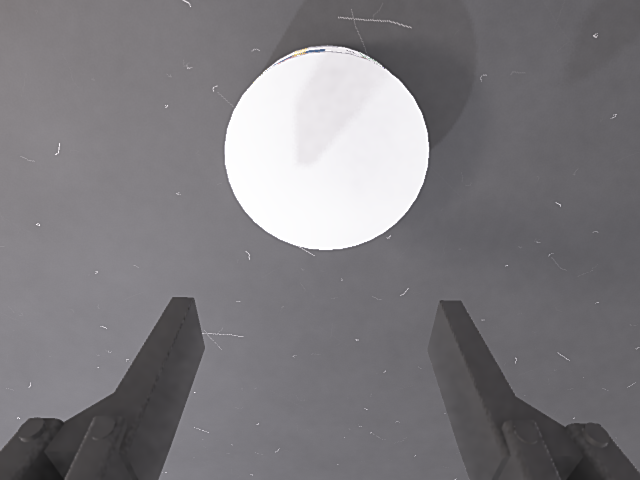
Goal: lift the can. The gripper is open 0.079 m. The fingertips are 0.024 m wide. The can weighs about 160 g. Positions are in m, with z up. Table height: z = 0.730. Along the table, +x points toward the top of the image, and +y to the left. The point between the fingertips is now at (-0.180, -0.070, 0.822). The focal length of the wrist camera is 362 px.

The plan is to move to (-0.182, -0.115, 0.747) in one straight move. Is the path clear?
No
